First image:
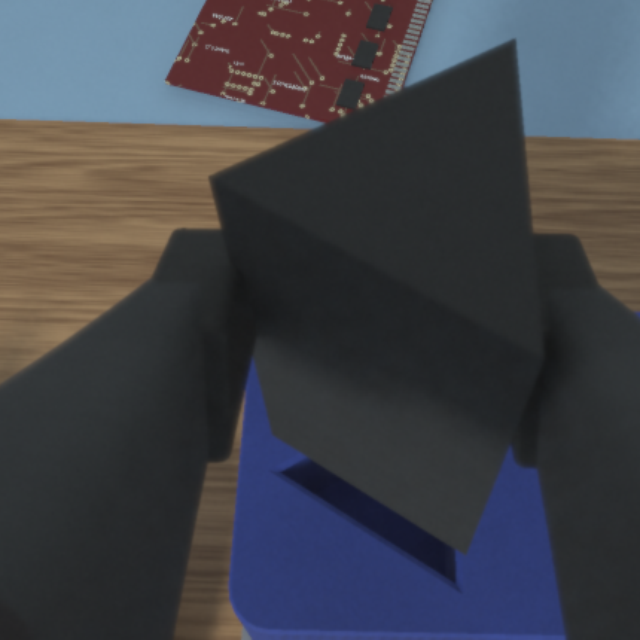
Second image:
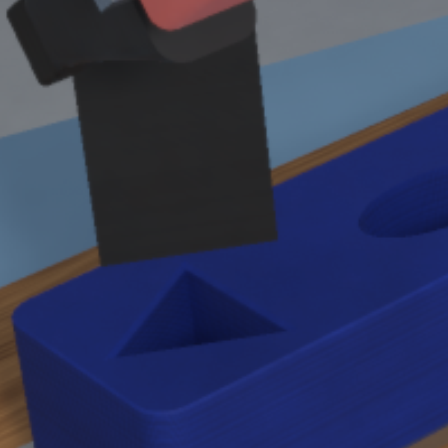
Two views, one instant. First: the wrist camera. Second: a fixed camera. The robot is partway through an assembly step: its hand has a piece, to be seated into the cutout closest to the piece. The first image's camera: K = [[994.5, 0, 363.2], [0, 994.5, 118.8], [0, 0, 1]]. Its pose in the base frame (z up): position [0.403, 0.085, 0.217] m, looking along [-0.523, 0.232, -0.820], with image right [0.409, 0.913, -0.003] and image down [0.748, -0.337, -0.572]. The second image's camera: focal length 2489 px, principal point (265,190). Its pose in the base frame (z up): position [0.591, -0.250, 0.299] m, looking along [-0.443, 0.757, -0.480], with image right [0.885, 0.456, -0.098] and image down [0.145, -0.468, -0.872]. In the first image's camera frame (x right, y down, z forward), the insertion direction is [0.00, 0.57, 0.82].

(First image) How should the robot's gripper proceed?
It's lined up and straight, so slide it straight in.

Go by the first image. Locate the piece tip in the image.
(398,437)

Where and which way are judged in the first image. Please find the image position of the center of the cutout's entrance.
(395,472)

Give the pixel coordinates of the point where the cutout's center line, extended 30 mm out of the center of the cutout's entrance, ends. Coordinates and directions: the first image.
(399,416)

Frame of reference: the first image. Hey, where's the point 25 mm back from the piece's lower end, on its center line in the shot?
(403,381)

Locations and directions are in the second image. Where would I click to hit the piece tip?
(184,228)

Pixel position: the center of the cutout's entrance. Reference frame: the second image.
(195,315)

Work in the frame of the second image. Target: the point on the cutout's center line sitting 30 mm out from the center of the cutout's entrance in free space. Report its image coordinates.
(178,184)

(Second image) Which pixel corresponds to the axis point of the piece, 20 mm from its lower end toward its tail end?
(172,139)

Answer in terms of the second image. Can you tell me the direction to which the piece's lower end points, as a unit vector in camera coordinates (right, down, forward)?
[0.10, 0.87, 0.48]

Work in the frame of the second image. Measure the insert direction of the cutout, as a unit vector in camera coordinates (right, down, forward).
[0.10, 0.87, 0.48]

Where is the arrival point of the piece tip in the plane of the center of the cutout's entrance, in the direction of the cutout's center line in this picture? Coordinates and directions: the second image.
(195,315)

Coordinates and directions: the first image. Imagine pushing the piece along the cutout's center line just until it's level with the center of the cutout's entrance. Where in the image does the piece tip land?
(395,472)
